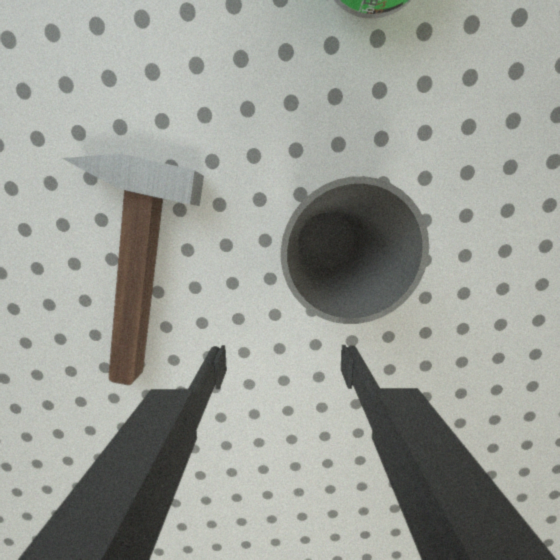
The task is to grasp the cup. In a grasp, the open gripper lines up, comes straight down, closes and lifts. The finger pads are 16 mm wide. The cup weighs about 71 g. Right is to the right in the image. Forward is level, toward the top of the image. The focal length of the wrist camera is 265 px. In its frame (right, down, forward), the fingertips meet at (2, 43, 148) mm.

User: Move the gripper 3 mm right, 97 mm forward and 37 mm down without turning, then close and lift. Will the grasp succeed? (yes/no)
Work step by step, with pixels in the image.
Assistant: Open fingertips: (236, 184) and (340, 183)
Their height above the table: 67 mm
Way in: a finger hits the cup at (356, 177).
Answer: no
